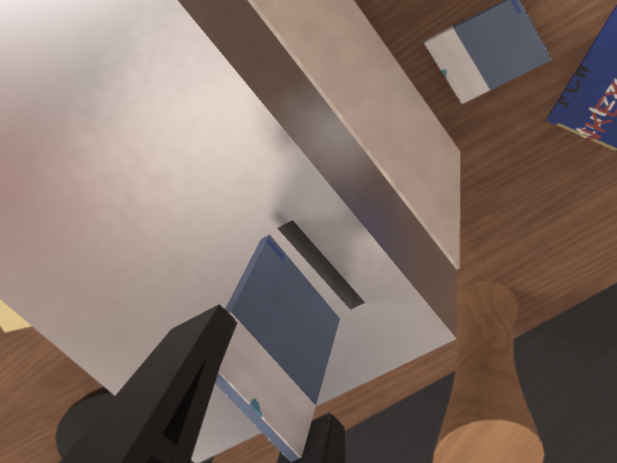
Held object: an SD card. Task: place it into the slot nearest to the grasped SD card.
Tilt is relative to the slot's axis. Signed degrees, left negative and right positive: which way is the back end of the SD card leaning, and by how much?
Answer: -3°

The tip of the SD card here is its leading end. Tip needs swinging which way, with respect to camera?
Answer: Toward the camera.

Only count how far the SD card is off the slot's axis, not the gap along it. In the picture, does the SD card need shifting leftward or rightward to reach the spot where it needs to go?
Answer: It needs shifting rightward.

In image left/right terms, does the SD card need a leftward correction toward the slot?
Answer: No

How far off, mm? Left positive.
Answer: 3 mm
